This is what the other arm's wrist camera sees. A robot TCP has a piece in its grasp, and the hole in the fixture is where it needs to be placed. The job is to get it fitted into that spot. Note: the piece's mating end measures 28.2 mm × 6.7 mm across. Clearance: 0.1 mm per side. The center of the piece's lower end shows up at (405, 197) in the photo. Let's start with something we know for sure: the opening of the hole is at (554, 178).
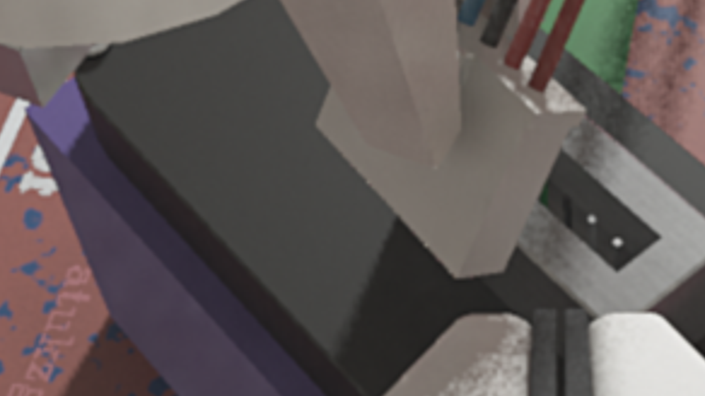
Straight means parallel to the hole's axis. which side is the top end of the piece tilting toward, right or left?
right
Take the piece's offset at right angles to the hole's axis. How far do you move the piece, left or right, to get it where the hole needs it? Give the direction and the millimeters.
17 mm right
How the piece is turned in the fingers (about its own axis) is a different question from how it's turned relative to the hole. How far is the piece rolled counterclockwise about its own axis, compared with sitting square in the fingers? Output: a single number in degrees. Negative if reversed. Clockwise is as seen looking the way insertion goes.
-34
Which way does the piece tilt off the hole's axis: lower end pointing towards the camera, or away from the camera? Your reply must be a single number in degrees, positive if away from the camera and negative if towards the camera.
-22
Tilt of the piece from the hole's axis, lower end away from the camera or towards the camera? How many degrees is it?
22° towards
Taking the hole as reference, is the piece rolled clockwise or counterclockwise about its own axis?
Clockwise
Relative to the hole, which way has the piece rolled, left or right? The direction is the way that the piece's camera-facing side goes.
Left
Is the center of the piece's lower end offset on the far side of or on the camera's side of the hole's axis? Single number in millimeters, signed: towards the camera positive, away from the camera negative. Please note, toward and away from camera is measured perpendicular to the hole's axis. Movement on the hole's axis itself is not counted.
2
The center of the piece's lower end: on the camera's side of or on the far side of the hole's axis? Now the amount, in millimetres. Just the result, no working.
2 mm to the camera's side
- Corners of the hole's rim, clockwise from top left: (451, 122), (496, 90), (663, 237), (616, 273)
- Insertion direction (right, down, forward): [0.03, 0.65, 0.76]
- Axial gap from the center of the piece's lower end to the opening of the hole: 3 mm
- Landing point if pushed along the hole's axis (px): (407, 212)
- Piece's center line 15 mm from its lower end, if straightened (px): (391, 114)
